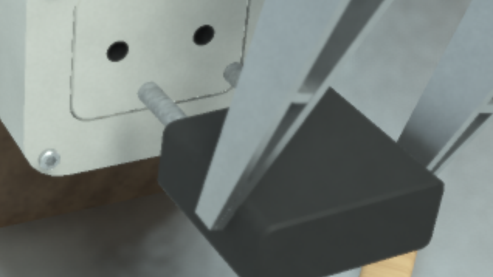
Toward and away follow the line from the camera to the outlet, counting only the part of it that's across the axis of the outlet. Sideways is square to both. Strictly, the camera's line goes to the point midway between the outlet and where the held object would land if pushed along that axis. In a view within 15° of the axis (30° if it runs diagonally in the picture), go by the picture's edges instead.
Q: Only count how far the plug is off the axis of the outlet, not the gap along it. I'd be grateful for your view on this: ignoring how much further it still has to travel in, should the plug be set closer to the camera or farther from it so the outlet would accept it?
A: closer
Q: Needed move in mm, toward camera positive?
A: 3 mm
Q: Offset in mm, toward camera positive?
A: -3 mm
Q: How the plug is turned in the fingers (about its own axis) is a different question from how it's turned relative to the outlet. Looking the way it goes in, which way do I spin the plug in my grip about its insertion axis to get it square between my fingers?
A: Clockwise
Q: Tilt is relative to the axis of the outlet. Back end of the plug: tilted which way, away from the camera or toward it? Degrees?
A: Away from the camera, 3.2°
